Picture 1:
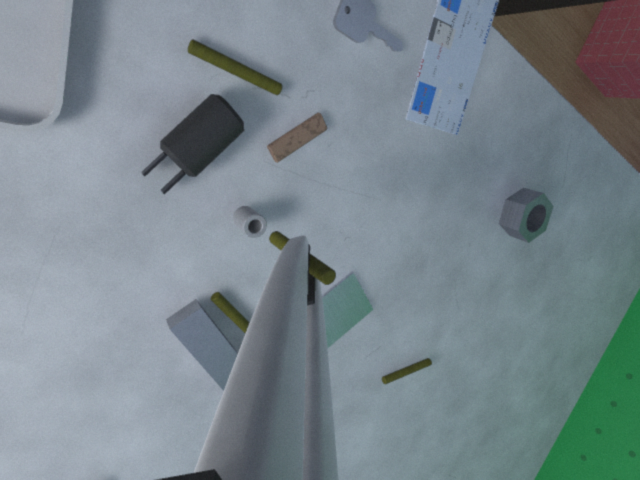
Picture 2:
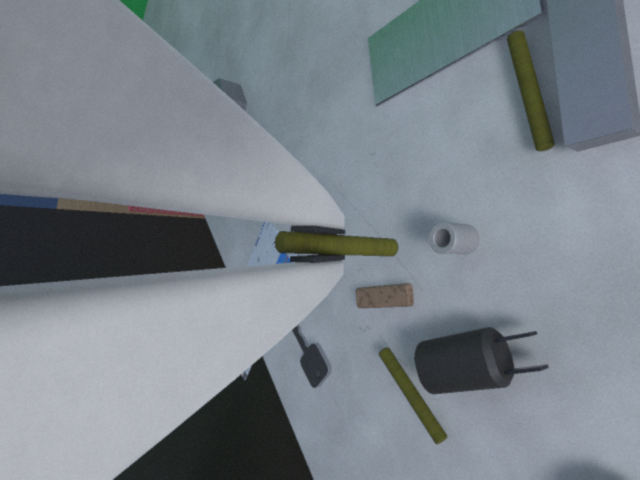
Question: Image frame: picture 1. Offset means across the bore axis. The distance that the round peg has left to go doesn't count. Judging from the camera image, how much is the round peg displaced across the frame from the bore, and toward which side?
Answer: 1.3 mm toward the left
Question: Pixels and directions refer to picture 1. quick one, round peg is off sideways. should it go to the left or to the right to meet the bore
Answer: to the right
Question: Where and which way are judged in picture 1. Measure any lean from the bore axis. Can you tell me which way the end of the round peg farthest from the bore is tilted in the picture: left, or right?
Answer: Right
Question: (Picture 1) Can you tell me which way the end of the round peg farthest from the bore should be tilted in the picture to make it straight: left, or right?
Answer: Left
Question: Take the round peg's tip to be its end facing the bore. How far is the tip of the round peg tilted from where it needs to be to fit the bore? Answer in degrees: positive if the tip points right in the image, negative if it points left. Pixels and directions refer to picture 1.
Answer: -2°
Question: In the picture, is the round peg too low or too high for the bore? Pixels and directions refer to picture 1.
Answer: It's too high in the picture.
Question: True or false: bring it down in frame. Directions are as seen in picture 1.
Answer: True
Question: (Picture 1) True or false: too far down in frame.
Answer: False
